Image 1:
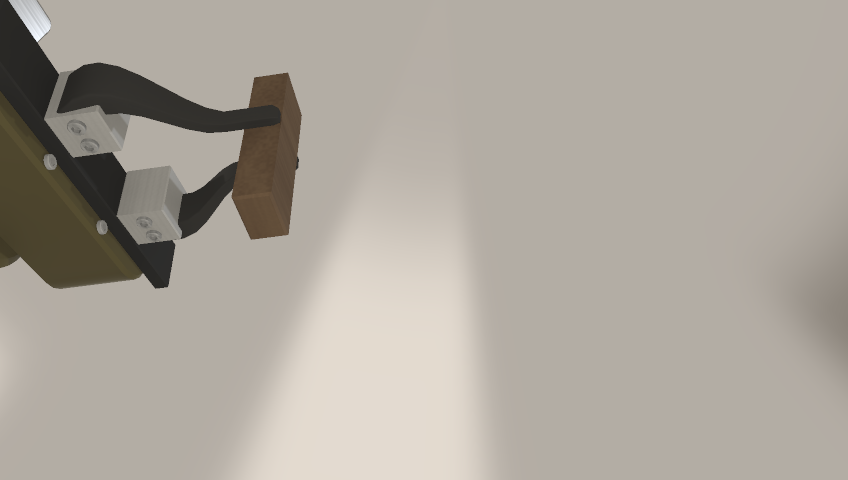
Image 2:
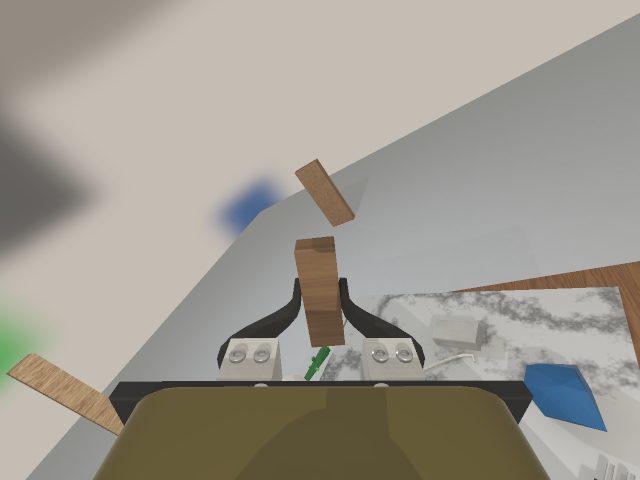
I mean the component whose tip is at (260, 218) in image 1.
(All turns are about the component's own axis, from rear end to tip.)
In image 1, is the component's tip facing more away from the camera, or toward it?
toward
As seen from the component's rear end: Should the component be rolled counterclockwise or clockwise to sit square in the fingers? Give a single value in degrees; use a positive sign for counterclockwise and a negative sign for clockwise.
0
